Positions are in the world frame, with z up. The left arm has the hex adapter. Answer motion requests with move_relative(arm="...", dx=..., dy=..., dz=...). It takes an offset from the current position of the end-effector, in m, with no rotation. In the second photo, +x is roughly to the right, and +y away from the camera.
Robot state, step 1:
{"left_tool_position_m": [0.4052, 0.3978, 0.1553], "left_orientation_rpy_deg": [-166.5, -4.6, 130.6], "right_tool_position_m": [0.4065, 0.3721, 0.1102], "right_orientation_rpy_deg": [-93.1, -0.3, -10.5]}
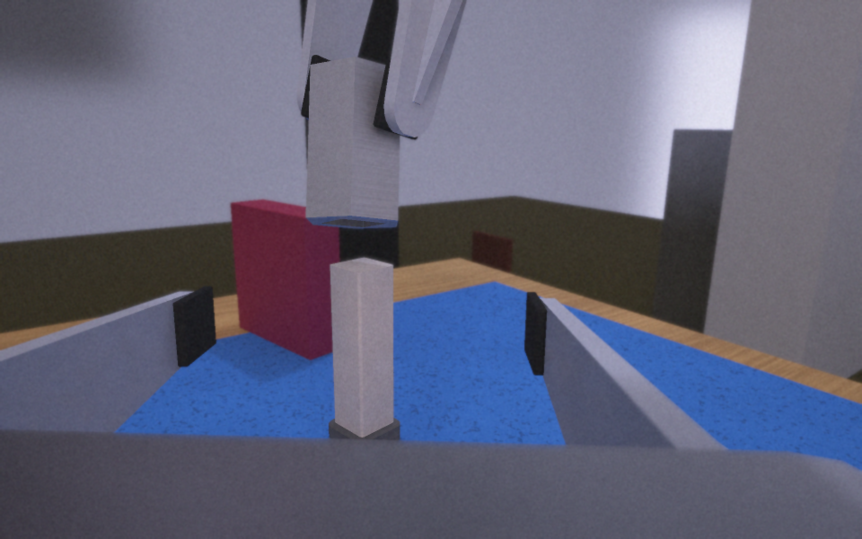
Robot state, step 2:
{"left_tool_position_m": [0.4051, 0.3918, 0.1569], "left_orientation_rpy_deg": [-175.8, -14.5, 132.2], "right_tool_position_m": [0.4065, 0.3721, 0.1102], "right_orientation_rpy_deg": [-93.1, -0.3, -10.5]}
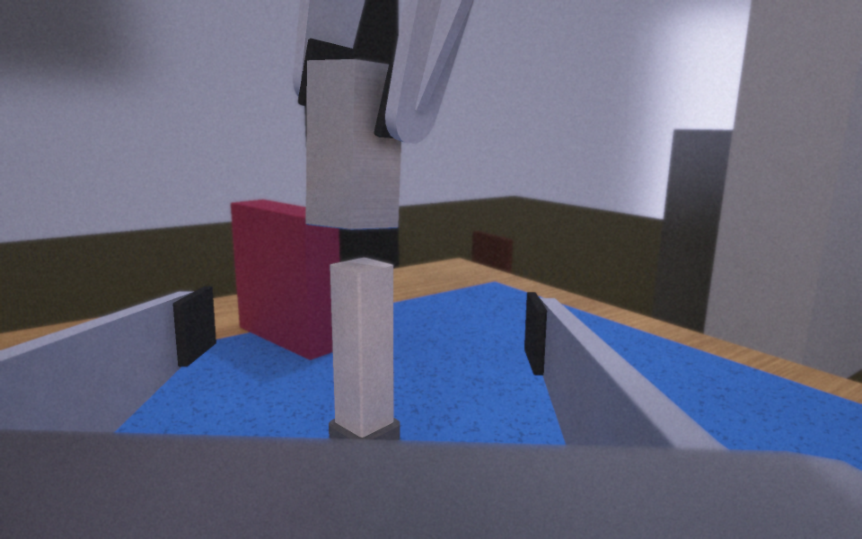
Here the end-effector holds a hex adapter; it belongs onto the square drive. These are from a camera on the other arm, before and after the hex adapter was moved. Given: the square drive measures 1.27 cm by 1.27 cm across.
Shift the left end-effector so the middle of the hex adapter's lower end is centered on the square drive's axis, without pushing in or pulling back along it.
move_relative(arm="left", dx=0.0020, dy=0.0018, dz=0.0000)

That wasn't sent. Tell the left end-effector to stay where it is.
move_relative(arm="left", dx=0.0000, dy=0.0000, dz=0.0000)

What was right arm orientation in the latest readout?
[-93.1, -0.3, -10.5]
